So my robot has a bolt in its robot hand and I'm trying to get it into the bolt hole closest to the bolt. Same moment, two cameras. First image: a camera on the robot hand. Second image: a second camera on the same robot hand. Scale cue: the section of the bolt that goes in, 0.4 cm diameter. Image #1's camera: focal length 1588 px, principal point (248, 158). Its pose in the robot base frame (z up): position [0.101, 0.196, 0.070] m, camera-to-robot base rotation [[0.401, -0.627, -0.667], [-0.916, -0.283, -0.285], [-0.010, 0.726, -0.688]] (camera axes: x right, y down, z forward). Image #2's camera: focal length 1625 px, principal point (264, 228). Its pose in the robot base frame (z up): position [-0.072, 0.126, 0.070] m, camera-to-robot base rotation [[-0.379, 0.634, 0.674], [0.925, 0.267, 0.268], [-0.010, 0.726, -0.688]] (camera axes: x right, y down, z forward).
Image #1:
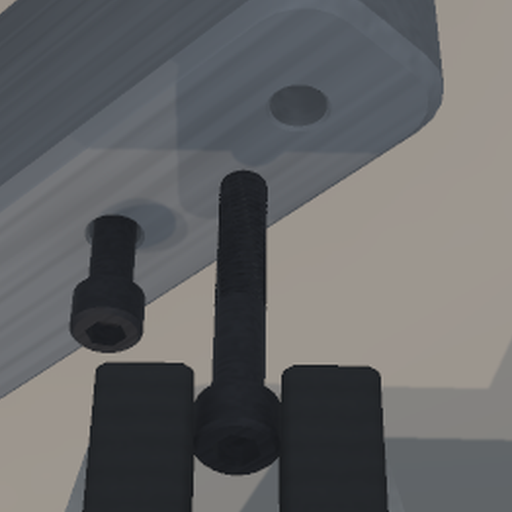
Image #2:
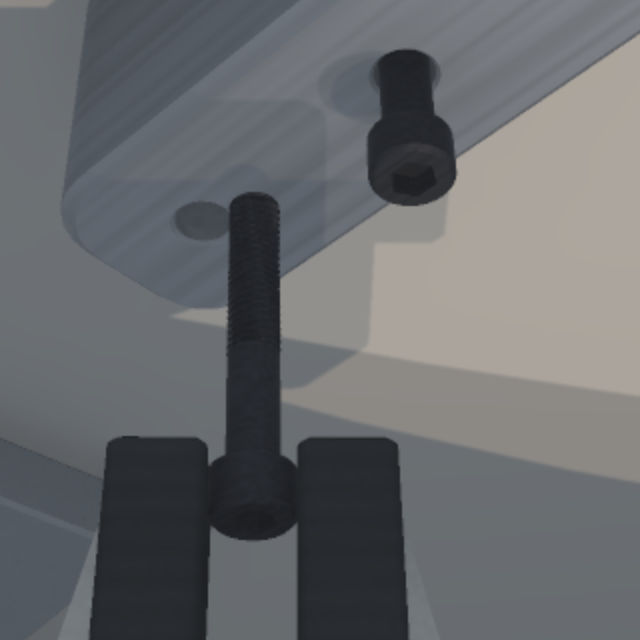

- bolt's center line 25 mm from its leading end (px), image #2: (252, 492)

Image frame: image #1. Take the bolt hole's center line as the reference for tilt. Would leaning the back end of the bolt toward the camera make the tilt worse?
Yes
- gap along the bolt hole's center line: 0.35 cm
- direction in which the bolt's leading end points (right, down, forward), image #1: [0.02, -0.66, 0.76]
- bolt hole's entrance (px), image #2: (202, 224)

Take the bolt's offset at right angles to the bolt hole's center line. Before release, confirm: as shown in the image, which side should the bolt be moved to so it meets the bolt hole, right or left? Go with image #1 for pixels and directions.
Right

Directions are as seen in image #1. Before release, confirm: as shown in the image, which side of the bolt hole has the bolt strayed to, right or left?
Left
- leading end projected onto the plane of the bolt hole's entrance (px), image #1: (244, 155)
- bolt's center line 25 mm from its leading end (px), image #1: (237, 425)

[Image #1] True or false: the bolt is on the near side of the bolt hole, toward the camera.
False

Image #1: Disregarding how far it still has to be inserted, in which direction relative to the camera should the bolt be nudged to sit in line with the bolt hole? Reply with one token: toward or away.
toward
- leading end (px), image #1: (243, 186)
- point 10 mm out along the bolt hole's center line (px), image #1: (300, 200)
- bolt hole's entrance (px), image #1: (298, 108)
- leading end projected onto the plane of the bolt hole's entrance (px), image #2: (255, 175)
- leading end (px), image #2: (254, 206)
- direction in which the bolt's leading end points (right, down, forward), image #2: [0.00, -0.79, 0.61]
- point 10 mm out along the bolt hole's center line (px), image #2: (198, 317)

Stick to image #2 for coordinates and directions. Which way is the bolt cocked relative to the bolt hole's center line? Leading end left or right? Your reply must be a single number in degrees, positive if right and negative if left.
-1

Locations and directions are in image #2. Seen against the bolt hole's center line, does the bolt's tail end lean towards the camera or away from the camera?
away

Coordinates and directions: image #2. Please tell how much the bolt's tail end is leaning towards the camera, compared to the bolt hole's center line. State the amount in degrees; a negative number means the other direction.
-6
